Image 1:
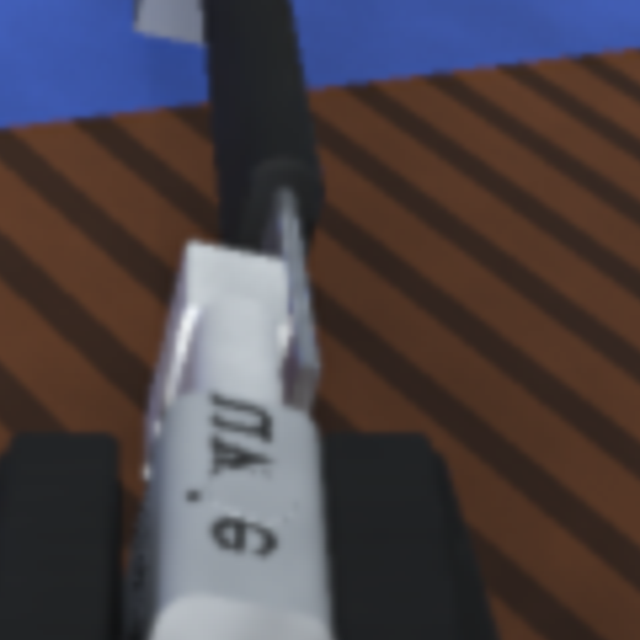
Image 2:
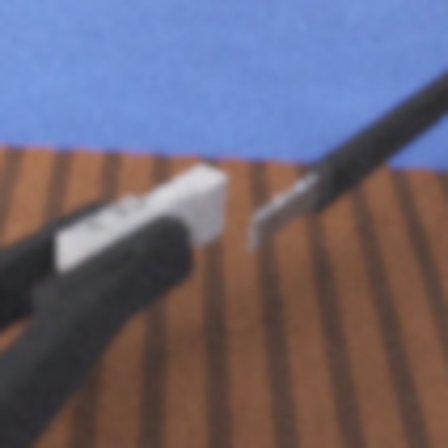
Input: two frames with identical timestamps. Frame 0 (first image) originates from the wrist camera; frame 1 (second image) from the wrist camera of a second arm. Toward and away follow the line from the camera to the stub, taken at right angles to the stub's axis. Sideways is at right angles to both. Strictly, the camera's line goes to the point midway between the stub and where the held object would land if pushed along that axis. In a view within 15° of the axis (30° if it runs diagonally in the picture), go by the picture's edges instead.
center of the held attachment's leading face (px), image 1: (216, 335)
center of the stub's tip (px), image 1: (297, 414)
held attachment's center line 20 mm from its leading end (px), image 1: (217, 484)
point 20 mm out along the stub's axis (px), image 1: (317, 566)
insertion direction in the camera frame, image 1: [-0.02, -0.33, 0.94]
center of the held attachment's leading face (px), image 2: (212, 199)
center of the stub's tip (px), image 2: (252, 234)
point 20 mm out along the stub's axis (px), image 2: (204, 269)
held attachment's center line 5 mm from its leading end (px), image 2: (199, 206)
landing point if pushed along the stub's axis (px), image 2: (224, 190)
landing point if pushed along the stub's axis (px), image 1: (213, 300)
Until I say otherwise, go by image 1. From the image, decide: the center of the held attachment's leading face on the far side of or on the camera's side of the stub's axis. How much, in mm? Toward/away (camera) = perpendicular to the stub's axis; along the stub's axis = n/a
11.0 mm to the camera's side
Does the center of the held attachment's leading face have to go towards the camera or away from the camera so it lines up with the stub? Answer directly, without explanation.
away
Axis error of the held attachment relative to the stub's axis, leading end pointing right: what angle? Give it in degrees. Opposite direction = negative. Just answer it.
2
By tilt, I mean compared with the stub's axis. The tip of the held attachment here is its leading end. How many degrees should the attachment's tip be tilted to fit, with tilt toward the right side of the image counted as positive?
-2°
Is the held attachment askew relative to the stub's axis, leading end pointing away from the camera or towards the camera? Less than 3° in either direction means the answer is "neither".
neither
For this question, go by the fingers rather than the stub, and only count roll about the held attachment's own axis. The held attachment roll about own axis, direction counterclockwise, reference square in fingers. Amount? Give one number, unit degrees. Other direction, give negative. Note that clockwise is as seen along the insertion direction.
-13
